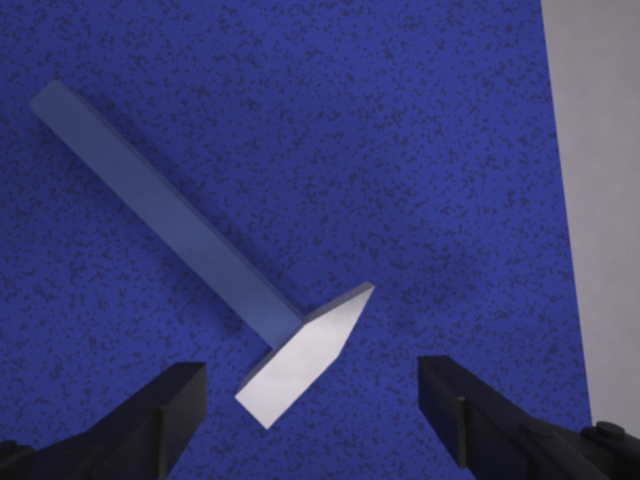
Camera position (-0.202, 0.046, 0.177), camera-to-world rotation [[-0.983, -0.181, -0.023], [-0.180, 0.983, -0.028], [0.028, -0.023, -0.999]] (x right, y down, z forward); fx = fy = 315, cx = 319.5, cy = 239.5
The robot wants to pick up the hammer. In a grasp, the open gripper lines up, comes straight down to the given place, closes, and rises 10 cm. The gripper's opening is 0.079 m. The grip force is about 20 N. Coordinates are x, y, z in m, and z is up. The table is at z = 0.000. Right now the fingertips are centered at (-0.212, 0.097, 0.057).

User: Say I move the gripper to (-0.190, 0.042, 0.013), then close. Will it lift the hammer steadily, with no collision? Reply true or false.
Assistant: false

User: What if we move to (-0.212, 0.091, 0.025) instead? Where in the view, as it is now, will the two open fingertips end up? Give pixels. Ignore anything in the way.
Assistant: (231, 345) and (396, 341)

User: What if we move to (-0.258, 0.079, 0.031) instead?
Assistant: (332, 341) and (501, 337)
